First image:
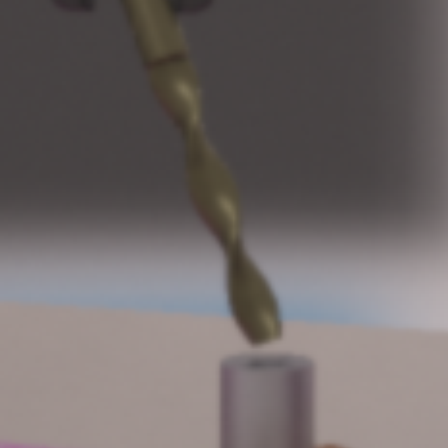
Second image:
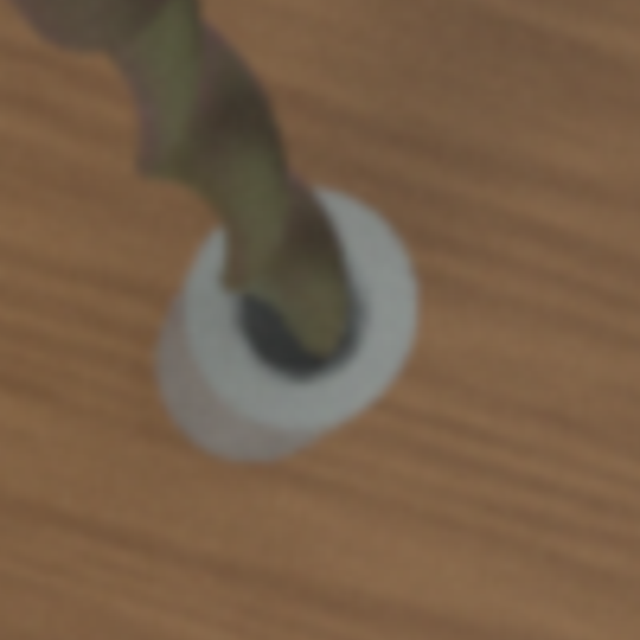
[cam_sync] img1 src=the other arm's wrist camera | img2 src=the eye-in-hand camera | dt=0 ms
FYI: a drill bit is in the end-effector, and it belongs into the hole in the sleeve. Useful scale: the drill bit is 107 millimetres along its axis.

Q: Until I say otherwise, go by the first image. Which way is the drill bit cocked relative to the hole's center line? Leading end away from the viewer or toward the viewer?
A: Toward
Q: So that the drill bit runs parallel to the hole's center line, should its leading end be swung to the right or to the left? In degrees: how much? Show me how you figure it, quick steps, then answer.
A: Leading end at (266, 342)
50 mm back along its center line: (182, 105)
If it were straight, that would be at (267, 88)
The difference has a component of 86.0 px to the left
At about 5.08 px/mm, that's 86.0 / 5.08 = 16.9 mm
Its top leans asin(16.9 / 50) = 20° that way, so its leading end points to the right
Answer: Left, 20°
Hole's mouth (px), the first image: (267, 361)
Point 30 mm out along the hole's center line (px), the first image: (267, 210)
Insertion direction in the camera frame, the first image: [-0.01, 1.00, 0.08]
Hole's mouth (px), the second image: (300, 309)
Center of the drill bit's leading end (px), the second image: (306, 302)
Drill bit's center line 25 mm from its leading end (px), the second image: (237, 191)
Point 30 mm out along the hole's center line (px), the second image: (360, 243)
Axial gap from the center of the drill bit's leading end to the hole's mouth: 3.8 mm
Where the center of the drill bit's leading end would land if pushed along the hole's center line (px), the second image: (299, 309)
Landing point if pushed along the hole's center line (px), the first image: (266, 361)
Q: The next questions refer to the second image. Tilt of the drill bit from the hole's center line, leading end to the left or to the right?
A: Right
